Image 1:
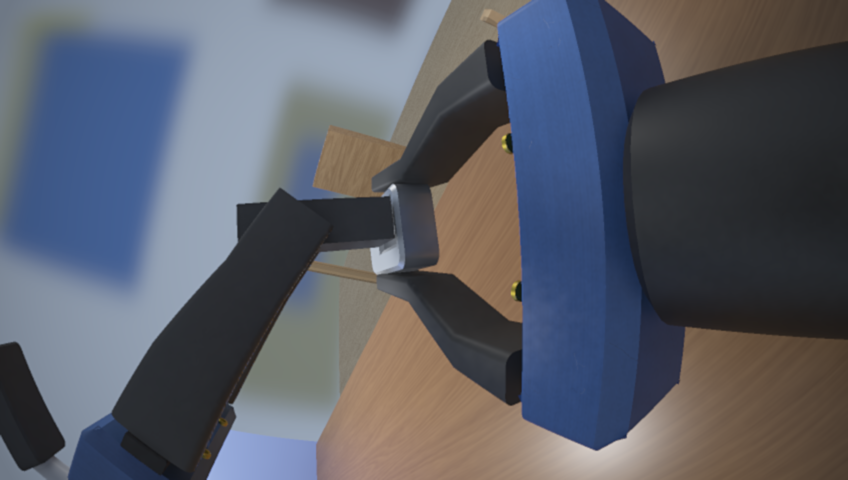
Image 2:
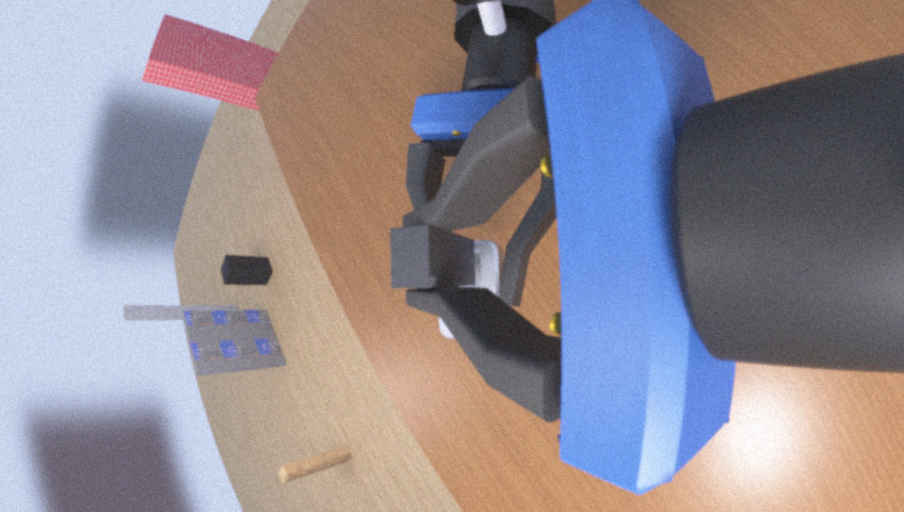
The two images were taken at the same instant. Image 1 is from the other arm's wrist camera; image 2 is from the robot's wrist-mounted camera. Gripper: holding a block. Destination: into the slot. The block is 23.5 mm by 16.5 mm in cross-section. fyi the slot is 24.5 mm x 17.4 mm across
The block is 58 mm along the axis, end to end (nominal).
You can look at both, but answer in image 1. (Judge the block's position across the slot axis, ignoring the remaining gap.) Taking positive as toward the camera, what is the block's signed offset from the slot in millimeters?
+7 mm

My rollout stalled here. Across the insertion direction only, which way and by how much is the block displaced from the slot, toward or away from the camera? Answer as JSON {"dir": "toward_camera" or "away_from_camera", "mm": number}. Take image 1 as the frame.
{"dir": "toward_camera", "mm": 7}

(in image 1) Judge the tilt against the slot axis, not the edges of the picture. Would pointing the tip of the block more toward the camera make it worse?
No

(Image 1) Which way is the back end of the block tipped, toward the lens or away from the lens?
Toward the lens

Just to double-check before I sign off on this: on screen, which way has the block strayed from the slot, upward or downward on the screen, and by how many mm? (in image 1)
Upward, 1 mm

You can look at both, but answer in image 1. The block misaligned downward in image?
No

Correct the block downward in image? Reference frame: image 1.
Yes
